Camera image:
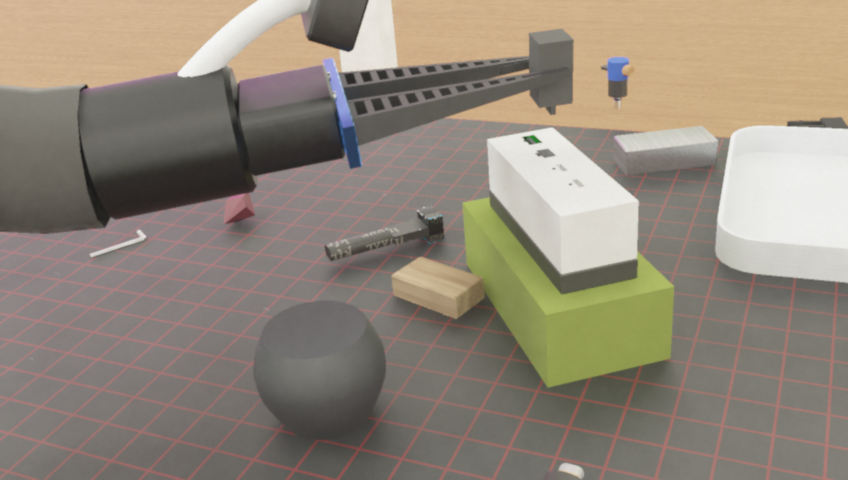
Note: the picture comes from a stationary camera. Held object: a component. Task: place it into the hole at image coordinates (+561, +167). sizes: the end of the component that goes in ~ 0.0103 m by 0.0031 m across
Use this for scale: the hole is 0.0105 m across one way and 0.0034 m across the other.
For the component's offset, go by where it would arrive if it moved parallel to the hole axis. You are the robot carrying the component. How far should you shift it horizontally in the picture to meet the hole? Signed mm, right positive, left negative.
+5.5 mm
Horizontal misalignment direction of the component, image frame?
left
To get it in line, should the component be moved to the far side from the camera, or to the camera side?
To the camera side, 13.1 mm.
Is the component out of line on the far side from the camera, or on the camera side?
On the far side from the camera, 13.1 mm.
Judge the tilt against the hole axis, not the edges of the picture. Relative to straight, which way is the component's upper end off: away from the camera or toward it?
Its upper end is off toward the camera.
